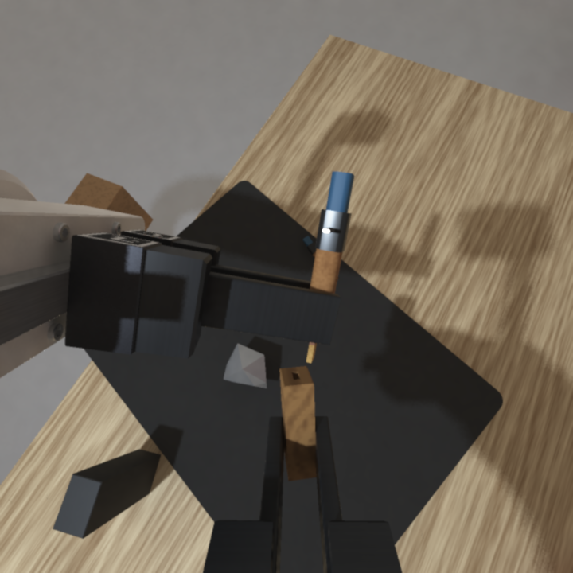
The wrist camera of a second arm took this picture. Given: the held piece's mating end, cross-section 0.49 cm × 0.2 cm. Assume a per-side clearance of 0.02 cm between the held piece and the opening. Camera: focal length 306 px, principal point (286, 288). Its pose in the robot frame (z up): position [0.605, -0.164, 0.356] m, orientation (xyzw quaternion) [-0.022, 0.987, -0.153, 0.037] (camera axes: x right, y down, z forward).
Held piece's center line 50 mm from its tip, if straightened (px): (306, 224)
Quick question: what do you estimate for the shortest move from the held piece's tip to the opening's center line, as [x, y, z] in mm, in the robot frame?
[5.5, 1.0, 1.0]
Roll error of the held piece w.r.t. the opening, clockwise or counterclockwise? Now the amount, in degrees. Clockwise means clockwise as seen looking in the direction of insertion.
Unclear from this view: probably between 40.0 degrees clockwise and 4.0 degrees clockwise. I'd look again from closer, or from another side.
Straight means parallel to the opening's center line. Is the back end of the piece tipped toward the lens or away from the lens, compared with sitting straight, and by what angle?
Toward the lens, 1.9°
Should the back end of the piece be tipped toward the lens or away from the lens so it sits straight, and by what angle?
Away from the lens, 1.9°
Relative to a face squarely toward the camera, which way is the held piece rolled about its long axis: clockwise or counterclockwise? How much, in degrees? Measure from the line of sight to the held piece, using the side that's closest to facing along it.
Hard to tell from this view: somewhere between 30.0 degrees clockwise and 6.0 degrees counterclockwise. A closer look or another angle would help.
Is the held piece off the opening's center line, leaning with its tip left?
Yes
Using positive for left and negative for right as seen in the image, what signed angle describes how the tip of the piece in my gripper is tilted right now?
10.6°
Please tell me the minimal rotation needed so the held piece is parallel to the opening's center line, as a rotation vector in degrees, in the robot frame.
[1, 6, 9]
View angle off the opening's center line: 60.6 degrees
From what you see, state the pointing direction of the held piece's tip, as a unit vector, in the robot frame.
[0.13, 0.83, -0.54]
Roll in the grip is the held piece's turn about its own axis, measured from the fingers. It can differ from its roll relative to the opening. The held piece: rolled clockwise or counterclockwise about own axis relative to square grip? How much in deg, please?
Can't tell exactly from this view: somewhere between 30.0 degrees clockwise and 6.0 degrees counterclockwise. A closer look or another angle would help.
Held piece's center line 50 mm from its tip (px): (334, 226)
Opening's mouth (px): (295, 375)
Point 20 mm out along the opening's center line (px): (293, 325)
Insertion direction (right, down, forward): [0.04, 0.97, 0.23]
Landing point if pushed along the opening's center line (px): (310, 373)
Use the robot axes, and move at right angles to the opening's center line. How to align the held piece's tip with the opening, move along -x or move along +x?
+x
